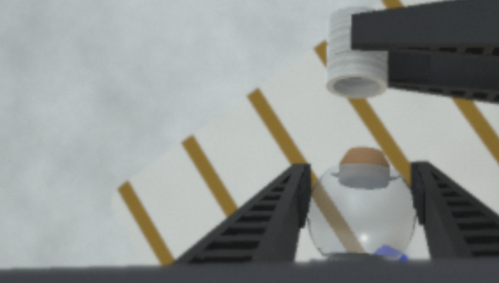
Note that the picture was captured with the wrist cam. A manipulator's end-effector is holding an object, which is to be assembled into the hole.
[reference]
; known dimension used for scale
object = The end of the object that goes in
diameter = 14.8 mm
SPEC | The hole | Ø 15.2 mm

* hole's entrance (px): (356, 87)
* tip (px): (365, 152)
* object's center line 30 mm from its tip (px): (359, 255)
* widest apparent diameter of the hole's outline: 48 px
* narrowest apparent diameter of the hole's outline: 19 px
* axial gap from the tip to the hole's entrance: 24.1 mm
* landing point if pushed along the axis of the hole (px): (366, 76)
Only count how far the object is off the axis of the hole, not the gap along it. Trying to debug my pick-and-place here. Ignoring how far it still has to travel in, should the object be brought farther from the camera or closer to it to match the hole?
Farther
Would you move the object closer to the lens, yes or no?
No
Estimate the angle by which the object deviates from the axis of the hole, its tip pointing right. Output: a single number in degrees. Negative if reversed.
3
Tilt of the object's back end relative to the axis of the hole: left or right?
left
